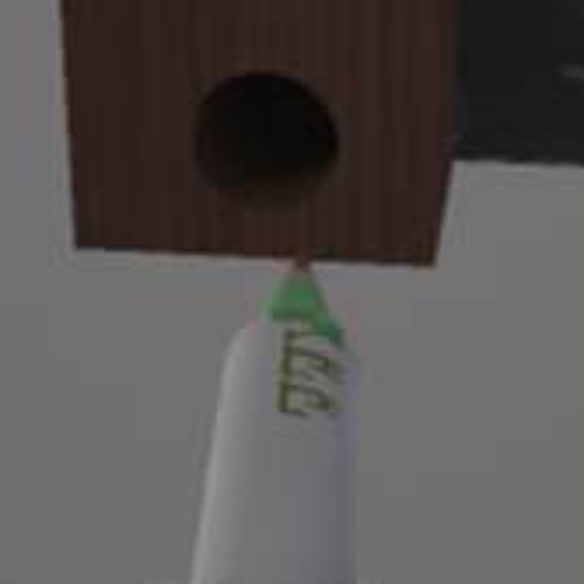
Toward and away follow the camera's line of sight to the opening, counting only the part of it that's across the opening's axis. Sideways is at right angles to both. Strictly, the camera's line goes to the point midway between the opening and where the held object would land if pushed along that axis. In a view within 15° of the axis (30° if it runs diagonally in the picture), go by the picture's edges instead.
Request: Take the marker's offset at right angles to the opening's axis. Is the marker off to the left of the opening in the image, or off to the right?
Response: It's off to the right.

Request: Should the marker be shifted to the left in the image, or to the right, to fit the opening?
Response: It should be shifted to the left.

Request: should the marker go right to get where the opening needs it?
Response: no

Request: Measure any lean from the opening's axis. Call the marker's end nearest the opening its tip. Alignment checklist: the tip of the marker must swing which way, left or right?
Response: right

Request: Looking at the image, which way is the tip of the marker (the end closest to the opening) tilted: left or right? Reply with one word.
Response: left

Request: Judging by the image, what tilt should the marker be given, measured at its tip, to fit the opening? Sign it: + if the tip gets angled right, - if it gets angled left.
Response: 6°

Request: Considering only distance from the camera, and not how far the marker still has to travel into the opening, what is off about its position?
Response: It is too far from the camera

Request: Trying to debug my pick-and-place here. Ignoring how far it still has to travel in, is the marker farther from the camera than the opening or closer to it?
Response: Farther
